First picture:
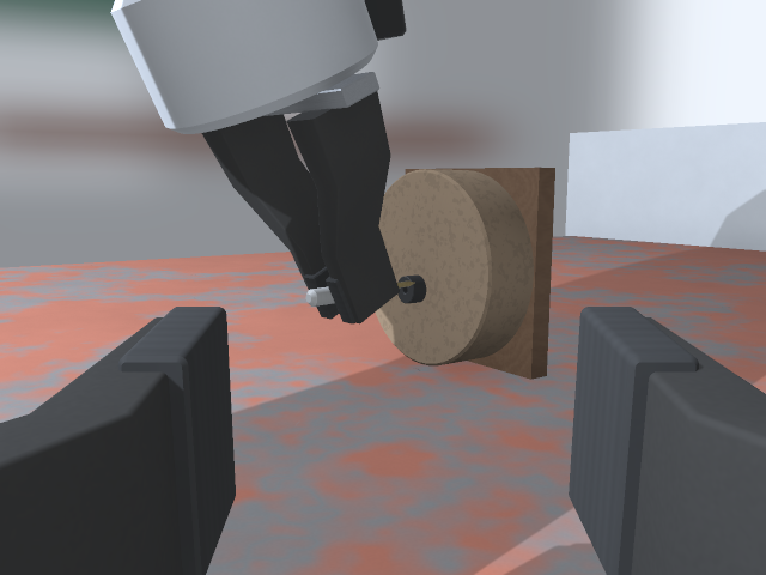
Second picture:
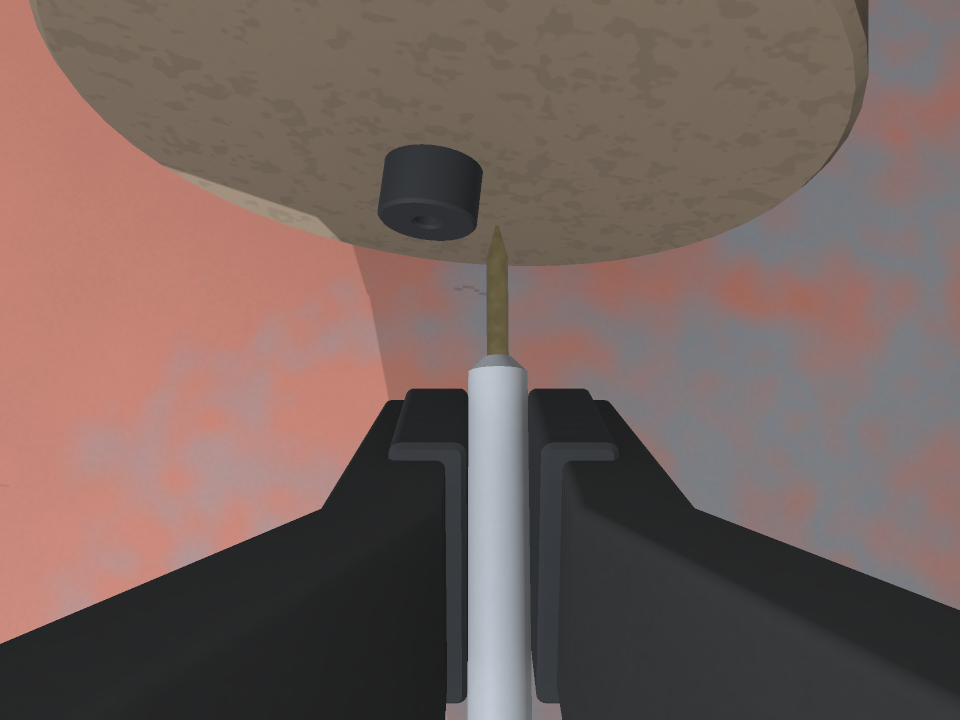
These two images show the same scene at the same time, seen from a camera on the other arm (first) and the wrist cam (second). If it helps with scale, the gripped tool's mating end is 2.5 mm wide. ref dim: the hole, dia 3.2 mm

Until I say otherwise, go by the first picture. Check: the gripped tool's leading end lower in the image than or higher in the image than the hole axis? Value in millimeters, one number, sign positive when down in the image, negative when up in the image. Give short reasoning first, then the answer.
Tip at (415,282), hole at (404,290)
Gap along the axis ≈ 1.3 mm
Pushed straight in, it lands at (417,282)
Its miss has a component of 6.3 px up in the image
Scale that way ≈ 2.31 px/mm
Offset = 6.3 / 2.31 = 2.7 mm
=> -2.7
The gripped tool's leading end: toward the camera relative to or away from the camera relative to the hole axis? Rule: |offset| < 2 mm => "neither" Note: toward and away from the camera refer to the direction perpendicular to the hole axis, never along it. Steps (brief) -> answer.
The first picture: tip at (415,282), hole at (404,290)
The second picture: tip at (497,225), hole at (426,222)
Let g be the gap along the axis, d the offset away from the first picture's camera, and s the offset downward in the first picture
s ≈ -2.7 mm
In the first picture it looks -4.6 mm out along the axis: 0.79 g + 0.61 d = -4.6
In the second picture it looks 8.2 mm across the axis (right is positive): -0.96 d + 0.28 s = 8.2
Solving: g = 1.4 mm, d = -9.3 mm
=> toward
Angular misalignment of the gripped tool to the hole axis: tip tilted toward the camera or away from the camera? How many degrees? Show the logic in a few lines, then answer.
If it were straight, the gripped tool would be seen about 52° from end-on
It's seen about 46° from end-on
Its back end leans 52 - 46 = 6° toward the camera, so its tip points away from the camera
=> away, 6°
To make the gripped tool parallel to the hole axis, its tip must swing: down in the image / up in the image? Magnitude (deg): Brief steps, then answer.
Tip at (415,282)
50 mm back along its center line: (322,296)
If it were straight, that would be at (314,292)
The difference has a component of 5.2 px down in the image
At about 2.6 px/mm, that's 5.2 / 2.6 = 2.0 mm
Its back end leans asin(2.0 / 50) = 2° that way, so its tip points up in the image
=> down, 2°
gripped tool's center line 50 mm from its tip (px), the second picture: (499,677)
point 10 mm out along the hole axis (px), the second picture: (416,300)
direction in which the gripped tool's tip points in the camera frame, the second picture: [0.00, -0.98, 0.20]
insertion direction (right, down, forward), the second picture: [0.11, -0.97, 0.22]
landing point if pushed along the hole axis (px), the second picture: (498,215)
